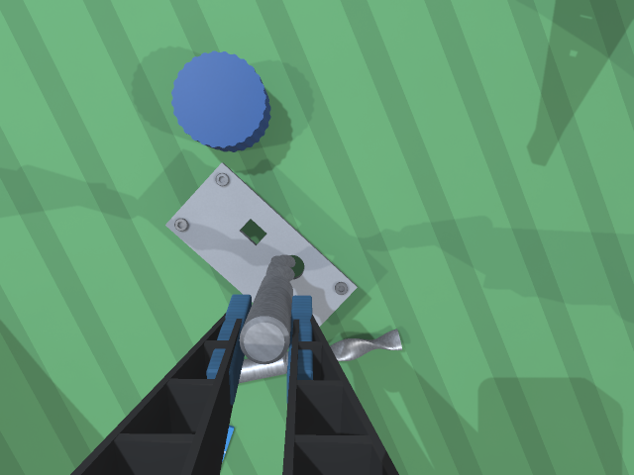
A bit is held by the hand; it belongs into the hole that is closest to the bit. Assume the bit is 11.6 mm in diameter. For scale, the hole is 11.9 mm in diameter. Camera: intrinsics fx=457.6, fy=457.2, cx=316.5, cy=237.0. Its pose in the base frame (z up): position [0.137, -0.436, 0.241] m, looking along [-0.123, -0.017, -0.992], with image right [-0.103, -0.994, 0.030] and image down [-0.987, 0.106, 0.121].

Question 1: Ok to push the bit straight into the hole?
No. Move the bit 4 mm right and 3 mm down in the image. Then slide it straight in.
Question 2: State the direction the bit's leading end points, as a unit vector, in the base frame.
[-0.01, 0.01, -1.00]
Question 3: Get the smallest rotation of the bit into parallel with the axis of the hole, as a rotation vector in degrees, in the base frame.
[0, -1, 0]
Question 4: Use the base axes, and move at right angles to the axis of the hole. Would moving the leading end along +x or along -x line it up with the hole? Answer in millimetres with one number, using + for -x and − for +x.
3
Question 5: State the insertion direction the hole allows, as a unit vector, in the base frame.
[0.00, 0.00, -1.00]
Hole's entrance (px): (292, 267)
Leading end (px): (283, 261)
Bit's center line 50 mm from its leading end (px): (277, 284)
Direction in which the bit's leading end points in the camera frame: [-0.03, -0.11, 0.99]
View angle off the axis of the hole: 11°
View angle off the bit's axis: 10°
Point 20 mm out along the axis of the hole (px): (290, 276)
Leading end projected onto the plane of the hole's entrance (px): (283, 261)
